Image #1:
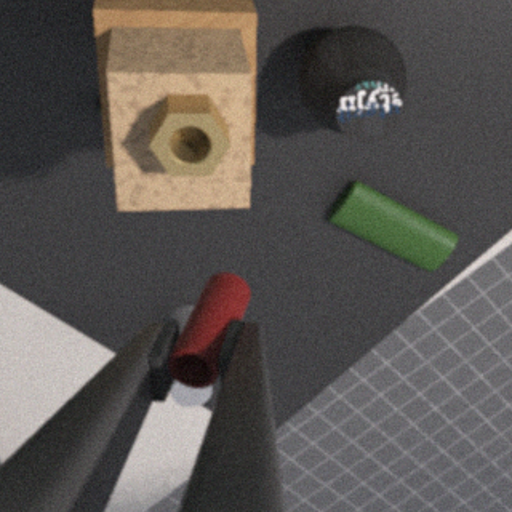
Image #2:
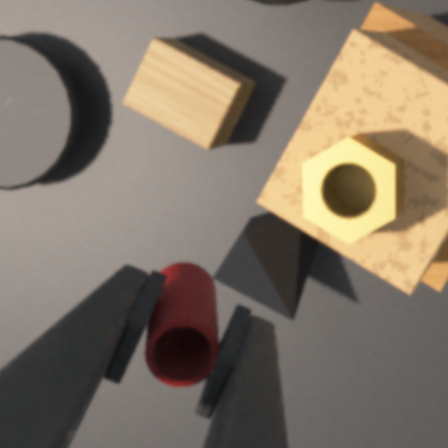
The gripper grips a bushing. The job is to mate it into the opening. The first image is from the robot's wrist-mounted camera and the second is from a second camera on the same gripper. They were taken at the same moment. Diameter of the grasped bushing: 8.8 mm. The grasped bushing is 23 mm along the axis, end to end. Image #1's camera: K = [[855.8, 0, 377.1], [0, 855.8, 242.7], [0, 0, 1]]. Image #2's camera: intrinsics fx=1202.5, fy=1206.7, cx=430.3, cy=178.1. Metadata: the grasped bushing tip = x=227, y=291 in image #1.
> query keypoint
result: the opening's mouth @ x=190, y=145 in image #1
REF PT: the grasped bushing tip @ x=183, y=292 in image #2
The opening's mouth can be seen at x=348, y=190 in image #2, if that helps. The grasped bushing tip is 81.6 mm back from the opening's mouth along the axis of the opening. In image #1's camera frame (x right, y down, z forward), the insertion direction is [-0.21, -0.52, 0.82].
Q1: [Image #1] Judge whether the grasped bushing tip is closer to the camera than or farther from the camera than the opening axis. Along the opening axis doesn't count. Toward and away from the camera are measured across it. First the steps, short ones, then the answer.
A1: Image #1: tip at x=227, y=291, opening at x=190, y=145
Image #2: tip at x=183, y=292, opening at x=348, y=190
Let g be the gap along the axis, d the offset away from image #1's camera, and s the offset to the right in image #1
s ≈ 5.0 mm
In image #1 it looks 27.8 mm out along the axis: 0.43 g + 0.9 d - 0.02 s = 27.8
In image #2 it looks 26.6 mm out along the axis: 0.22 g - 0.83 d + 0.52 s = 26.6
Solving: g = 80.7 mm, d = -7.5 mm
Answer: closer

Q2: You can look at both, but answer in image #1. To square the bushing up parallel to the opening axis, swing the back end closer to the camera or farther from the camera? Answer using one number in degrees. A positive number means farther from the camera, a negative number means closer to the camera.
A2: -1

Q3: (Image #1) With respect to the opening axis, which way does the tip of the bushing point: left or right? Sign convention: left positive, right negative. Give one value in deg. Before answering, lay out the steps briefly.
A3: Tip at x=227, y=291
20 mm back along its center line: x=197, y=360
If it were straight, that would be at x=236, y=358
The difference has a component of 39.1 px left
At about 5.97 px/mm, that's 39.1 / 5.97 = 6.5 mm
Its back end leans asin(6.5 / 20) = 19° that way, so its tip points right
Answer: -19
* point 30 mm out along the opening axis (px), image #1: x=194, y=198
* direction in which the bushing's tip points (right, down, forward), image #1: [0.12, -0.54, 0.83]
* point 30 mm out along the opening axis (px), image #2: x=317, y=210
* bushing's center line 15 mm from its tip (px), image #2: x=182, y=331
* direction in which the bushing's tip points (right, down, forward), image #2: [-0.19, -0.23, 0.95]
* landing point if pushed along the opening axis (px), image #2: x=310, y=213
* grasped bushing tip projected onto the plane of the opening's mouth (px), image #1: x=206, y=118
